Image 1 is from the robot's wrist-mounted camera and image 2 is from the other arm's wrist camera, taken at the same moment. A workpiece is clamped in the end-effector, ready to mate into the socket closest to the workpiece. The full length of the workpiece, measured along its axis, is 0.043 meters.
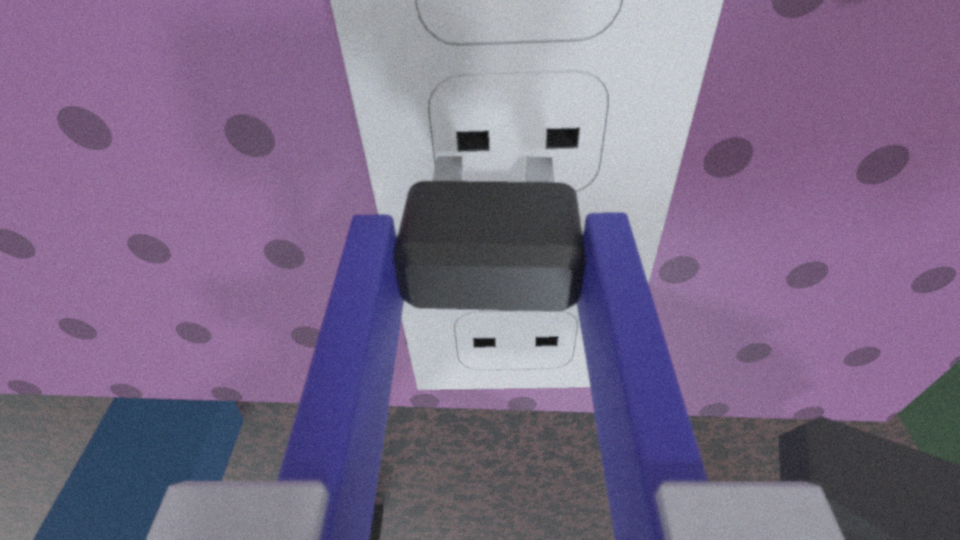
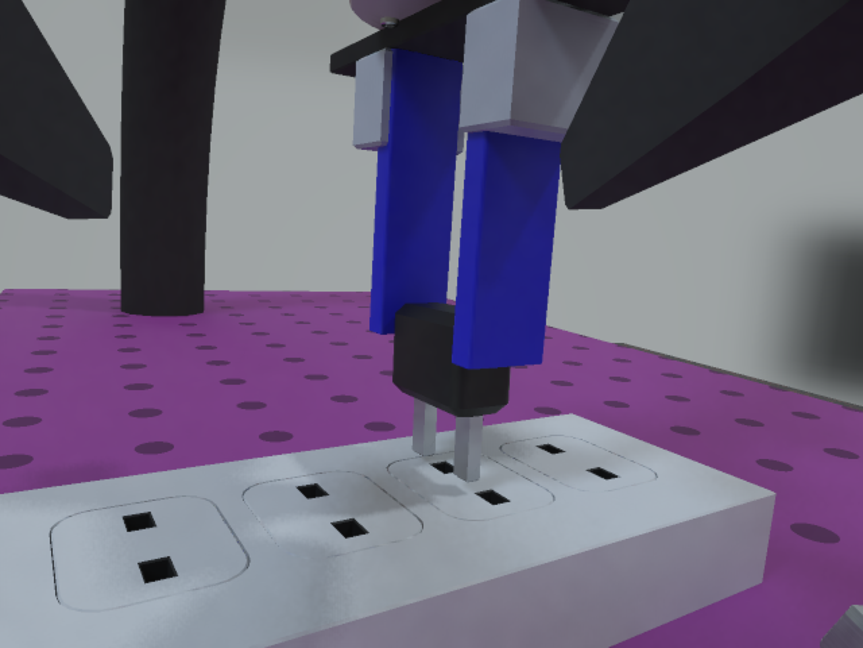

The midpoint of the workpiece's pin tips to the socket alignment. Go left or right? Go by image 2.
Right
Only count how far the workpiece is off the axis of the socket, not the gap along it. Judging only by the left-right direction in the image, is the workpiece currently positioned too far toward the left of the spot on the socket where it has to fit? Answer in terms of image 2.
Yes
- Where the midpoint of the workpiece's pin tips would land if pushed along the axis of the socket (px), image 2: [442, 476]
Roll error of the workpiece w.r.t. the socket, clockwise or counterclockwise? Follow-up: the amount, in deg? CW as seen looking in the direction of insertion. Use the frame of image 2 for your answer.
1 degree clockwise
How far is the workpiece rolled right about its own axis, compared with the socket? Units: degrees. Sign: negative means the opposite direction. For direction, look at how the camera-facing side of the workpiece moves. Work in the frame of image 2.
-1
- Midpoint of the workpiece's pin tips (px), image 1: [494, 162]
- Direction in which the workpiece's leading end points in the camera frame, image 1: [0.05, -0.70, 0.71]
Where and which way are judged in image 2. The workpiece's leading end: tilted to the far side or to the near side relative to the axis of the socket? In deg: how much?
2 degrees to the near side
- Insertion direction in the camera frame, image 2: [-0.06, 0.99, 0.16]
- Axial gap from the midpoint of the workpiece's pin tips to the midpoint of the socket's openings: 3.1 mm
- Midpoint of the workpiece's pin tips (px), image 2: [443, 465]
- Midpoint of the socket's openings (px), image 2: [467, 481]
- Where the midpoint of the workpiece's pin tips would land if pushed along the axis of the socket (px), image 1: [494, 155]
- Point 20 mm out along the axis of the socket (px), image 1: [521, 188]
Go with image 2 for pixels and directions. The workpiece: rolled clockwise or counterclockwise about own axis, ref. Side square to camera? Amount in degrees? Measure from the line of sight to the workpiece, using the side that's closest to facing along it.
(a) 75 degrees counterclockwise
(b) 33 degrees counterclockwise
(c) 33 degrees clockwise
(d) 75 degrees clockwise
b
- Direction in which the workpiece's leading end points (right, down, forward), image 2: [-0.04, 0.99, 0.13]
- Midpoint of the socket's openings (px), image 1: [517, 139]
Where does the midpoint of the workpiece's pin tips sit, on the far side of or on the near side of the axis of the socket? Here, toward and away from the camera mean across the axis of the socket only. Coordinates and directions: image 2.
Far side
